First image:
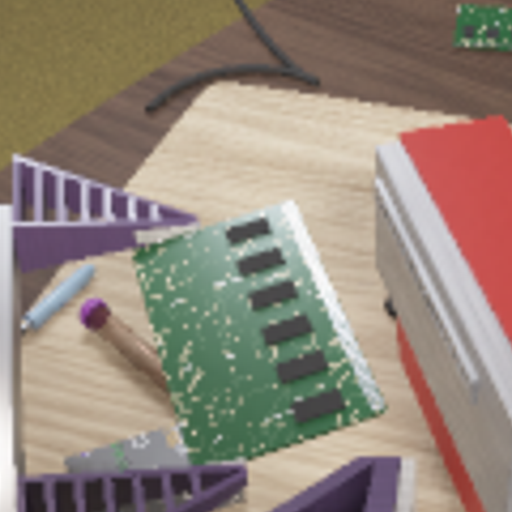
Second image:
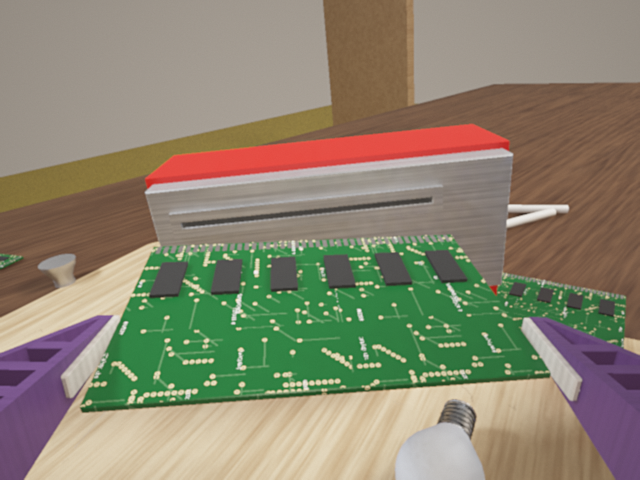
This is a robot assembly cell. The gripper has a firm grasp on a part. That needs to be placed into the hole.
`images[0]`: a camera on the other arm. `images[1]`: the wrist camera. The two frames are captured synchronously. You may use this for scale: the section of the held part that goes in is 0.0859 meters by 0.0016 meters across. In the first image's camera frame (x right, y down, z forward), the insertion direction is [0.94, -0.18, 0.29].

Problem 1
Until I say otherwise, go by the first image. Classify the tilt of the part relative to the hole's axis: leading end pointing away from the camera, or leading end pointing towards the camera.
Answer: Towards

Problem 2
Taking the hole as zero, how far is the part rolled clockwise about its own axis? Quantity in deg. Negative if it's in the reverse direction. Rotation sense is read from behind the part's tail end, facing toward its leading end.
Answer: 6

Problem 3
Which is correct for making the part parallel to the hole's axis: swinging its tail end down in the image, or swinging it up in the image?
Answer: Up

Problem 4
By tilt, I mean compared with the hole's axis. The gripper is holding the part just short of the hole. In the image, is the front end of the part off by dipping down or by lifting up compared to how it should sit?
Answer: up

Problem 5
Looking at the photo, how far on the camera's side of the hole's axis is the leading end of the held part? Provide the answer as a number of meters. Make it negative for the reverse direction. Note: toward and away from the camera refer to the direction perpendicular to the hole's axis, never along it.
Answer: 0.0000
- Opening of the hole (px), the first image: (417, 281)
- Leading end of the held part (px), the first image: (336, 296)
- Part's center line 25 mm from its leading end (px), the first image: (253, 324)
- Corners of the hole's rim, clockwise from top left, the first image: (378, 197), (465, 377), (464, 382), (378, 202)
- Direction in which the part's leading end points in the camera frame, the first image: [0.92, -0.30, 0.25]
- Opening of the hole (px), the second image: (306, 212)
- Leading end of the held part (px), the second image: (307, 242)
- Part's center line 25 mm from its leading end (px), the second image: (314, 296)
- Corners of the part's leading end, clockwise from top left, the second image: (161, 246), (444, 234), (443, 239), (162, 250)
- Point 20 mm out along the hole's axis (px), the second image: (307, 236)
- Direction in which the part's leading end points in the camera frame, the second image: [-0.10, -0.50, 0.86]
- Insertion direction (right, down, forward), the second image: [-0.03, -0.40, 0.91]
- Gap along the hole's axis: 0.0242 m
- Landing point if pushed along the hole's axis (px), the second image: (306, 212)
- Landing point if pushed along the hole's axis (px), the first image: (417, 280)

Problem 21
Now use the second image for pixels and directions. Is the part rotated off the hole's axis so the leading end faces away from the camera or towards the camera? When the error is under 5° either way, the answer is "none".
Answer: Towards

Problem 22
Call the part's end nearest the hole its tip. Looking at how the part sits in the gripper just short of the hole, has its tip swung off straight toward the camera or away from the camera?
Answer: Its tip has swung 6° toward the camera.
